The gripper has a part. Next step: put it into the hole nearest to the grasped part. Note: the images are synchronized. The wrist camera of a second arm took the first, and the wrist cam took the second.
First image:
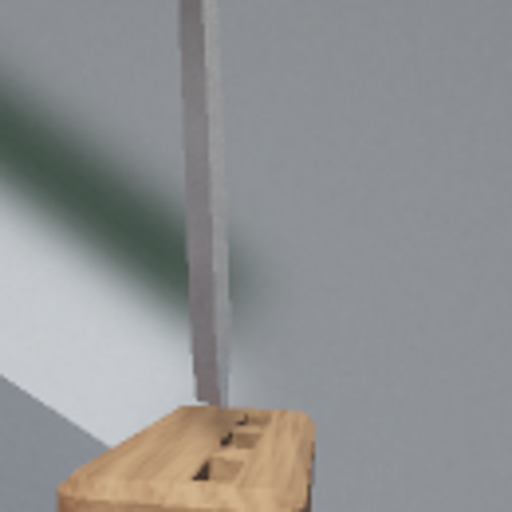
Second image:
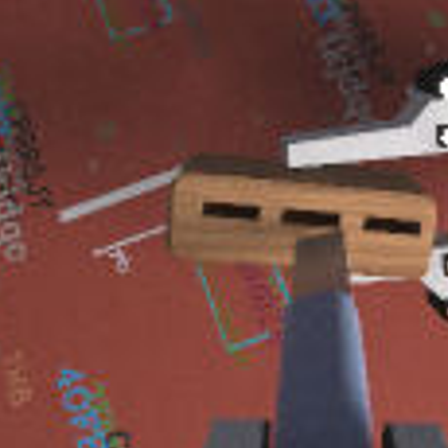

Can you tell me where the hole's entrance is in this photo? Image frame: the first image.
x=241, y=438
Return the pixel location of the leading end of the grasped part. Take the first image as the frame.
x=211, y=403
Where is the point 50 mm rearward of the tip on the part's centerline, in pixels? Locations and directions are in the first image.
x=197, y=14
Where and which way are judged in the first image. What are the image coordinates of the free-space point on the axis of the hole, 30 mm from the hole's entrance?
x=251, y=201
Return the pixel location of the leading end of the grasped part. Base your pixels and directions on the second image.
x=319, y=236
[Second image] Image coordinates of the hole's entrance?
x=311, y=218
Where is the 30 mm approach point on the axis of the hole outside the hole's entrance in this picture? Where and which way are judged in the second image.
x=313, y=243
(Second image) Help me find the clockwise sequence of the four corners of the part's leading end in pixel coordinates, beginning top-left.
x=295, y=240, x=342, y=228, x=343, y=231, x=296, y=243
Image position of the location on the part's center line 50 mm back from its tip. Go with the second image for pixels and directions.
x=321, y=303
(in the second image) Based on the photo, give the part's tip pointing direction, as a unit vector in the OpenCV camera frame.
[0.05, -0.36, 0.93]
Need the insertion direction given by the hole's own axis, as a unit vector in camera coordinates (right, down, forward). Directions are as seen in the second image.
[0.03, -0.29, 0.96]
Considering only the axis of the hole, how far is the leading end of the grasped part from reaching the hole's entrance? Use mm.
4.5 mm
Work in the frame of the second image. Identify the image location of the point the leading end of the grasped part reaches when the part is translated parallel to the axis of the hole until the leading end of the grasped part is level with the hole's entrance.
x=319, y=232
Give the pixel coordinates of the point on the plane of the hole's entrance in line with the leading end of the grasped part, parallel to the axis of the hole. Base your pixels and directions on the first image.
x=209, y=439
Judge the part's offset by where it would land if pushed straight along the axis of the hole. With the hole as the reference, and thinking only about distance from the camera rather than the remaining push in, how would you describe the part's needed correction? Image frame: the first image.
Further from the camera
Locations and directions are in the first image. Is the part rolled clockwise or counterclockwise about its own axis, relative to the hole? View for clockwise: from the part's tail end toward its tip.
counterclockwise
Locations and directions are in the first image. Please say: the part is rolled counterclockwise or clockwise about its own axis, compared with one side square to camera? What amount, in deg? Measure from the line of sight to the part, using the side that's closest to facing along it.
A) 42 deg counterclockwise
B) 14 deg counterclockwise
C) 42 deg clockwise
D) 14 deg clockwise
B
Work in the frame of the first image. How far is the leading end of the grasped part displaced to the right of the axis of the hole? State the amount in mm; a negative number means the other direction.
-3.9
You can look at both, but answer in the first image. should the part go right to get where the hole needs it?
yes
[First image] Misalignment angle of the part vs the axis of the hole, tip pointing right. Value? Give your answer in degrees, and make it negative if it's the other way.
+4
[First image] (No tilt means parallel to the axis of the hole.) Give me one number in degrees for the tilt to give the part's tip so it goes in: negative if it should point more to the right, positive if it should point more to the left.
+4°
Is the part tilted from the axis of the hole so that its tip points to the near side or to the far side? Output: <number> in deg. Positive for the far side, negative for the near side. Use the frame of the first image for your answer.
-1
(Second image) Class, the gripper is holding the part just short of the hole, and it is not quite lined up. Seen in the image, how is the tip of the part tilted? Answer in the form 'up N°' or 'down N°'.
up 4°
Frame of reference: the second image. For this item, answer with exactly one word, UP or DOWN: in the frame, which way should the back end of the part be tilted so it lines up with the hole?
UP
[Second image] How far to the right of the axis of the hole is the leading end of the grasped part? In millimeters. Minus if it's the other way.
+2.2
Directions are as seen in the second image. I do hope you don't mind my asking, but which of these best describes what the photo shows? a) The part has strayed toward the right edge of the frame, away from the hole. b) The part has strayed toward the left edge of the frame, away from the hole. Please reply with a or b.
a
